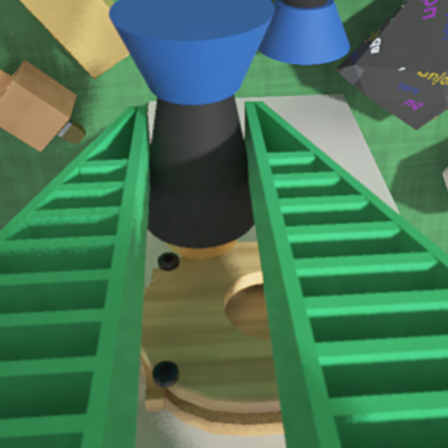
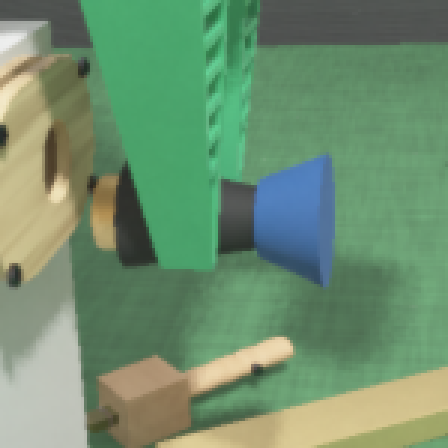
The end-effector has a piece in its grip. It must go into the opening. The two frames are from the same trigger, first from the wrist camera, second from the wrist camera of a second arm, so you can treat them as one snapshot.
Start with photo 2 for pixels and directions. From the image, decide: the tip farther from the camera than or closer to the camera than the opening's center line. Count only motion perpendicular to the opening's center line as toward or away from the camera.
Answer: Farther
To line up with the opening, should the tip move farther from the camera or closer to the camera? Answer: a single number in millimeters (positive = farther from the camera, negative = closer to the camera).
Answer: -16.2
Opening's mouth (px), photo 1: (268, 303)
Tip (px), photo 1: (201, 233)
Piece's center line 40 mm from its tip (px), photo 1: (193, 46)
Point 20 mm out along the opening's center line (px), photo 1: (271, 217)
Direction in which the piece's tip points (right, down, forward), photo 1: [0.01, 0.86, 0.52]
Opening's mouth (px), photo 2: (57, 161)
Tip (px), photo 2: (102, 211)
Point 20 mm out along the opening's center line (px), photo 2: (155, 163)
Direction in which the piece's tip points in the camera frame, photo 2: [-0.96, -0.01, 0.27]
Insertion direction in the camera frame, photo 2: [-0.96, -0.01, 0.27]
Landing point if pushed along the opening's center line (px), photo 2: (81, 211)
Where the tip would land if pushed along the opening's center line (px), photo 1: (202, 250)
